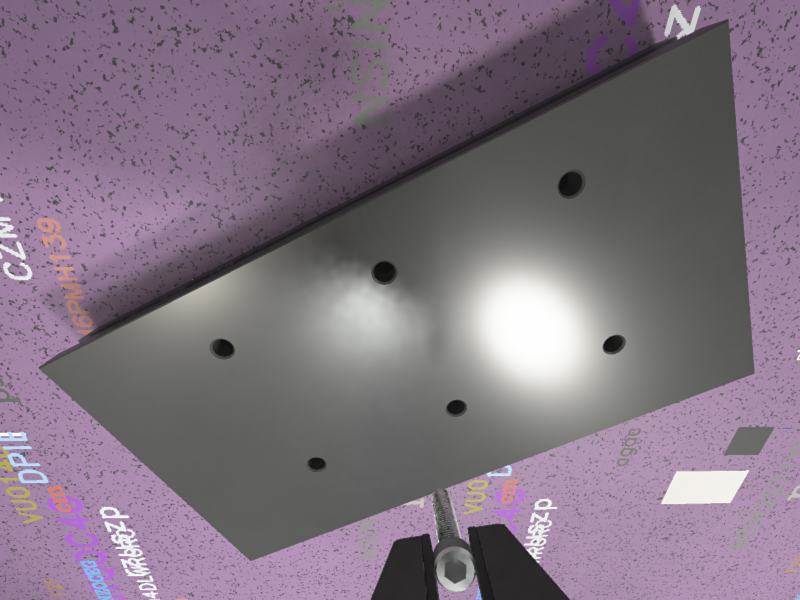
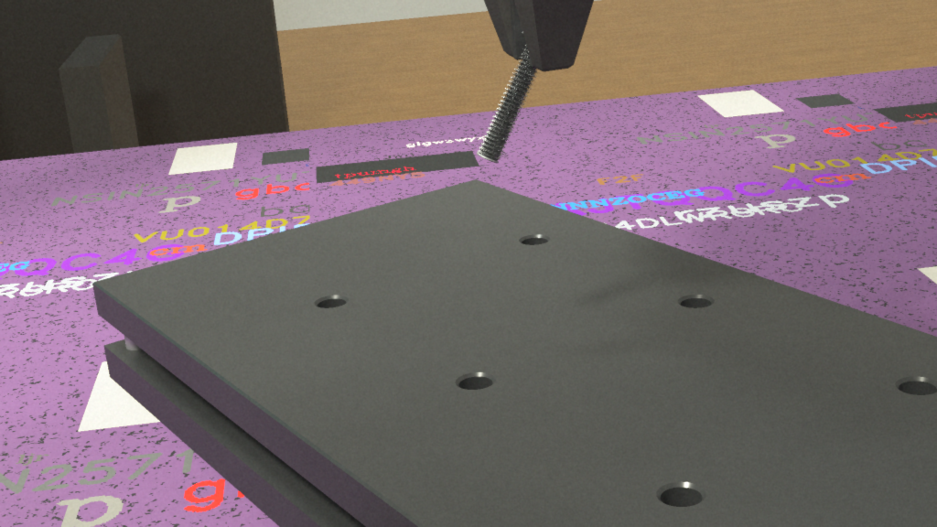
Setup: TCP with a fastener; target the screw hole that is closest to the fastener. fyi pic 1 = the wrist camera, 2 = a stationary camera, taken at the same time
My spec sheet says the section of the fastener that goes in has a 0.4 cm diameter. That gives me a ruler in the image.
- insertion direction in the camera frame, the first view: [-0.05, -0.41, 0.91]
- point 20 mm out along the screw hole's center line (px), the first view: (471, 462)
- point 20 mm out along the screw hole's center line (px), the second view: (466, 264)
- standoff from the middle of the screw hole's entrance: 33.8 mm
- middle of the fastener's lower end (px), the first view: (441, 497)
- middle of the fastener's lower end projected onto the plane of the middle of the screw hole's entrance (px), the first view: (423, 393)
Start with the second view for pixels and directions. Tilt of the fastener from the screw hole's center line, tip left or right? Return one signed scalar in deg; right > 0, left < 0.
-28
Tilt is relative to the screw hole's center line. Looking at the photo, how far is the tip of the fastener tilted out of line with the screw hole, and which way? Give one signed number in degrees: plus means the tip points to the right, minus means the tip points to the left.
-28°
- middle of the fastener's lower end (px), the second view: (487, 158)
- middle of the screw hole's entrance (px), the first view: (456, 408)
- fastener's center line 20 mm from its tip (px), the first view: (452, 556)
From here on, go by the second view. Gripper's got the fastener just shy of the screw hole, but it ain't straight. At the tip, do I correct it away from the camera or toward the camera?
Away
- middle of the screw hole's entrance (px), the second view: (475, 380)
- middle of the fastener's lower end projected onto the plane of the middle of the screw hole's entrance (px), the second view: (501, 351)
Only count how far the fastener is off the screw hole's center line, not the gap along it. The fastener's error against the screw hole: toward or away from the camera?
Away
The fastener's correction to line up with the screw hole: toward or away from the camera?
Toward
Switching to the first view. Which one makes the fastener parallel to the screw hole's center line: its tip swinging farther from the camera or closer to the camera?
closer
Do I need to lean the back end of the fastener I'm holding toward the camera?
No.
